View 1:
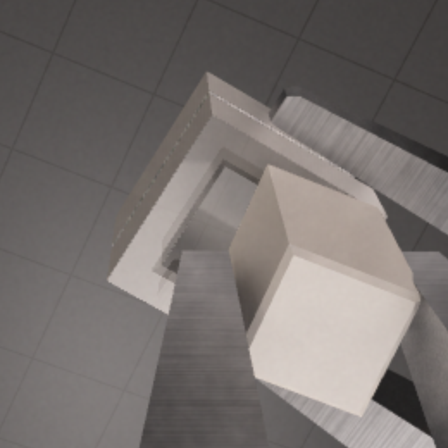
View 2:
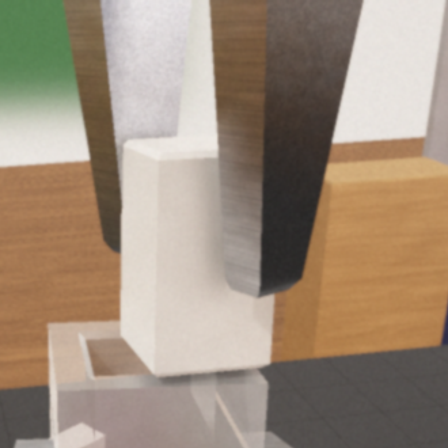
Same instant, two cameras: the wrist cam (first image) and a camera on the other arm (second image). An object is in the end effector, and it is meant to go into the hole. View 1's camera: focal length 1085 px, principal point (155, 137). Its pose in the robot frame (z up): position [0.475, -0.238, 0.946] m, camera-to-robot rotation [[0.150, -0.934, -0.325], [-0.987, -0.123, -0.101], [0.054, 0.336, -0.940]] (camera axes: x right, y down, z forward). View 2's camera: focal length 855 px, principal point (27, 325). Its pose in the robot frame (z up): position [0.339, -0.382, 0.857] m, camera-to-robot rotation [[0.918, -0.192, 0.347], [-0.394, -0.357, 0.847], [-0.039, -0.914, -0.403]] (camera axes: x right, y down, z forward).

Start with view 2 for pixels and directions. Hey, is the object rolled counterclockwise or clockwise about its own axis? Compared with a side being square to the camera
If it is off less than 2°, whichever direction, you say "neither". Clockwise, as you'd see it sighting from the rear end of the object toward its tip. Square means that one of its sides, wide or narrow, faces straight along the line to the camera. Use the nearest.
counterclockwise

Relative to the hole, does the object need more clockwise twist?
Yes.

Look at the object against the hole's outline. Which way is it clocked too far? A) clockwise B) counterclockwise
B

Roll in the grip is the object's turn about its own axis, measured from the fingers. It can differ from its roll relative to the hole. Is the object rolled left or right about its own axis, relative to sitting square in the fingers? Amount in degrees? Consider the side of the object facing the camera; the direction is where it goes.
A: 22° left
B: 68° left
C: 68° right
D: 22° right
A

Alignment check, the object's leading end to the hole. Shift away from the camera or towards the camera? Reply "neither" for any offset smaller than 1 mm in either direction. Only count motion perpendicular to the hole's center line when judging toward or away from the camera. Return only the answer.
away

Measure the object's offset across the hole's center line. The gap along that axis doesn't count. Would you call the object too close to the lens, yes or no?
Yes
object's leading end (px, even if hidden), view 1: (297, 236)
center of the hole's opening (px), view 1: (245, 249)
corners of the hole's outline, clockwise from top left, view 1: (225, 168), (330, 229), (264, 325), (161, 268)
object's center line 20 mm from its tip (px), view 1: (314, 290)
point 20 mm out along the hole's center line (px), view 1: (254, 304)
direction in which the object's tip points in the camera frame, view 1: [0.02, -0.28, 0.96]
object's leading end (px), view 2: (191, 353)
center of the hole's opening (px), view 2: (146, 350)
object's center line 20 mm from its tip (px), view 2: (195, 230)
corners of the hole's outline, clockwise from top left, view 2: (85, 333), (192, 329), (216, 369), (94, 373)
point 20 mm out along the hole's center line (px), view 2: (148, 232)
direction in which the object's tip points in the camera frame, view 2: [0.03, 0.95, 0.32]
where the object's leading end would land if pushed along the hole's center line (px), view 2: (191, 360)
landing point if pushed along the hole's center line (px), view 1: (296, 233)
